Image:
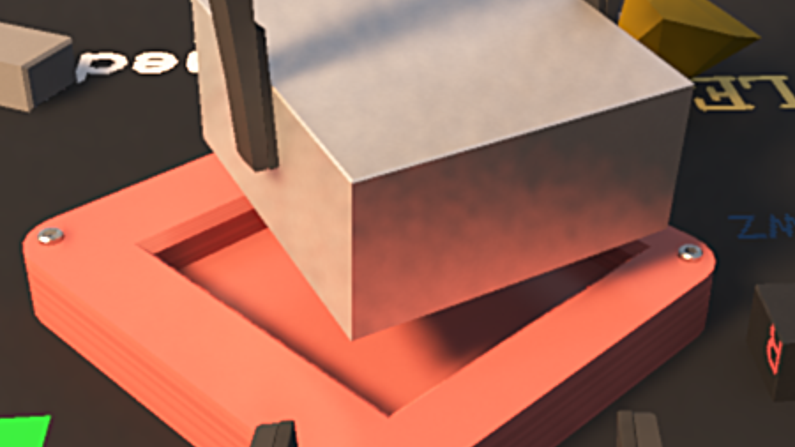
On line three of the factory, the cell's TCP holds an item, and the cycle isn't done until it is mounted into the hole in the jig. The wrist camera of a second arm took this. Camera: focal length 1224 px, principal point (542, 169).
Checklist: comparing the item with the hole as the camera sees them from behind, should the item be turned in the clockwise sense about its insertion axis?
No
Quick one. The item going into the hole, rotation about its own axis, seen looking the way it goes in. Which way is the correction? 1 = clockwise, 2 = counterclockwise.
2
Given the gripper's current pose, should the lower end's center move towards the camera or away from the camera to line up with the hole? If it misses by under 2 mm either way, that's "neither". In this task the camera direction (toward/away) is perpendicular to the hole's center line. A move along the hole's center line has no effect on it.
towards
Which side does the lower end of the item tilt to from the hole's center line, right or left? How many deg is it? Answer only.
left, 1°
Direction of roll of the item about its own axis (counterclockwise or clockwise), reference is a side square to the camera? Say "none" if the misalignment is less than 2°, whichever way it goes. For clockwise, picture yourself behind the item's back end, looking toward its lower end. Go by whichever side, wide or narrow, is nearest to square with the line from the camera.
counterclockwise
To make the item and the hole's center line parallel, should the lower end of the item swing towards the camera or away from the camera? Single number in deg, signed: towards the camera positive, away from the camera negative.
5
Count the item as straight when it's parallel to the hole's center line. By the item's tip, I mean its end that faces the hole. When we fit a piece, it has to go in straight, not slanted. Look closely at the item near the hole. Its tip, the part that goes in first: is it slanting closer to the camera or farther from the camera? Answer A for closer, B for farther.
B
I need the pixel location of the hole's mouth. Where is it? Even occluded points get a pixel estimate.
(398, 245)
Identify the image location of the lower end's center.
(430, 183)
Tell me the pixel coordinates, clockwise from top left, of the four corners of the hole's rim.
(152, 243), (403, 131), (635, 246), (389, 405)
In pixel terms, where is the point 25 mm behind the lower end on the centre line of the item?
(435, 55)
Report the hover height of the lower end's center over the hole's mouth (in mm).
11 mm
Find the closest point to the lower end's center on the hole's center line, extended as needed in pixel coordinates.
(397, 192)
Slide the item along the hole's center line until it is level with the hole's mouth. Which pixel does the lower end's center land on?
(429, 235)
